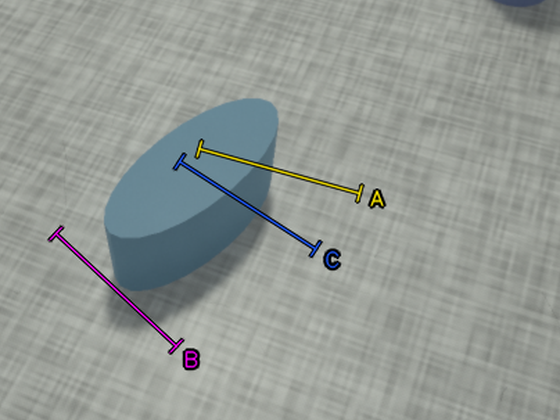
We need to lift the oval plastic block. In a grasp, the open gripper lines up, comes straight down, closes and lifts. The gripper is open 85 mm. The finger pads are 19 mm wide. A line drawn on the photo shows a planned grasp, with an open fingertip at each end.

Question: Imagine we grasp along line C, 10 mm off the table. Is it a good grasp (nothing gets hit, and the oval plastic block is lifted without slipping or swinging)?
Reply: Yes
